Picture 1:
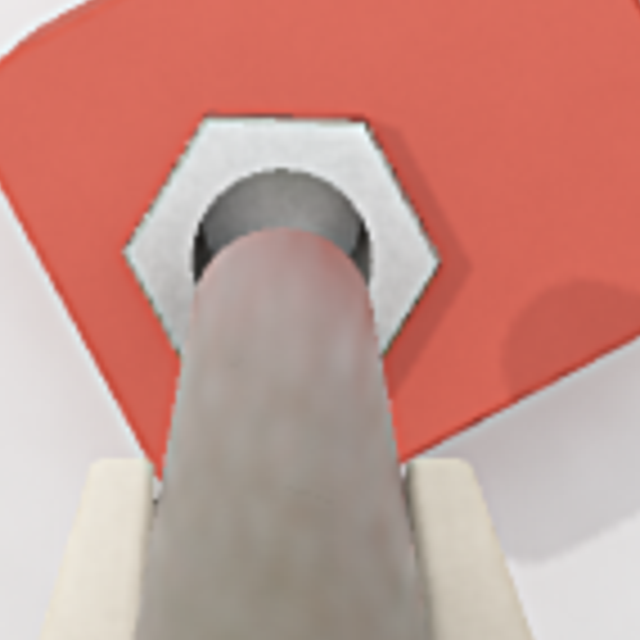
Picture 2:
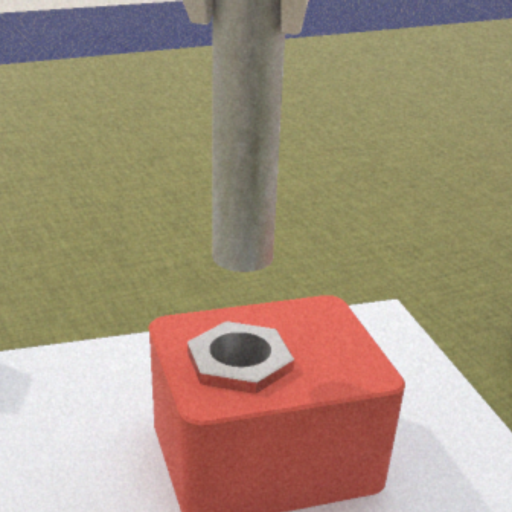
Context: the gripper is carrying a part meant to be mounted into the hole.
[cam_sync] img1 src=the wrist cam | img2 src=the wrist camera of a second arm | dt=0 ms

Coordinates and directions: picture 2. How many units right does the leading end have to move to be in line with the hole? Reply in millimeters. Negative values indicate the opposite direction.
0
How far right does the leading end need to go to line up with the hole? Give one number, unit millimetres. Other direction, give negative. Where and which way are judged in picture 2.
0
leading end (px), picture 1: (282, 318)
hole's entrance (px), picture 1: (282, 259)
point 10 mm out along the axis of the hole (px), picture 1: (282, 281)
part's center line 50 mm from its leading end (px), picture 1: (281, 516)
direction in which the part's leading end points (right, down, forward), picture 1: [0.03, -0.04, 1.00]
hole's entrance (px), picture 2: (240, 349)
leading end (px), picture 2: (242, 256)
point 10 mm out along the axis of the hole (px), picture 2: (241, 312)
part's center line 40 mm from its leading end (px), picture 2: (248, 62)
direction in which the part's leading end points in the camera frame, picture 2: [-0.03, 0.77, 0.63]
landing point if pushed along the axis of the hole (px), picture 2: (239, 349)
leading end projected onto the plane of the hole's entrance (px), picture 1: (281, 260)
